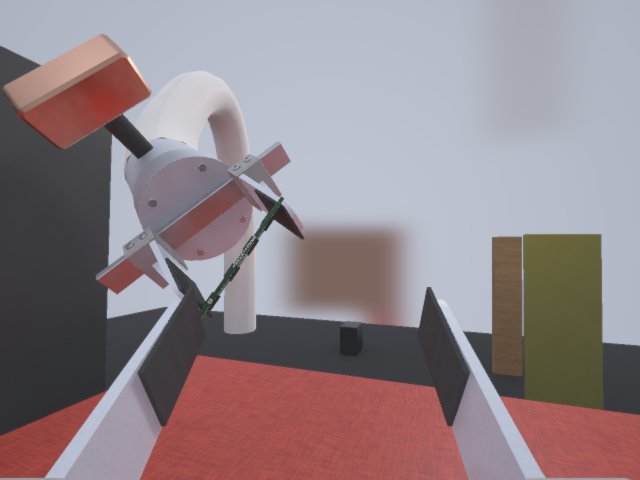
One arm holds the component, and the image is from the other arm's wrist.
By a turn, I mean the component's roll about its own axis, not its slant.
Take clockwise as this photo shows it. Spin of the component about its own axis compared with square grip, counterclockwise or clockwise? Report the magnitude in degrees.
16° counterclockwise
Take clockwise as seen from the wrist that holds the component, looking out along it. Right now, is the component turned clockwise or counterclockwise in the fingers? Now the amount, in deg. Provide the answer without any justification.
16° clockwise
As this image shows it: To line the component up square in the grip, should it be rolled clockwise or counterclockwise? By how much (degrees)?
16° clockwise
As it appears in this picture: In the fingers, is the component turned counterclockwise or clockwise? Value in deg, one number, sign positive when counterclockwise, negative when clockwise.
16
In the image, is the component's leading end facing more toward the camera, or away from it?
Toward
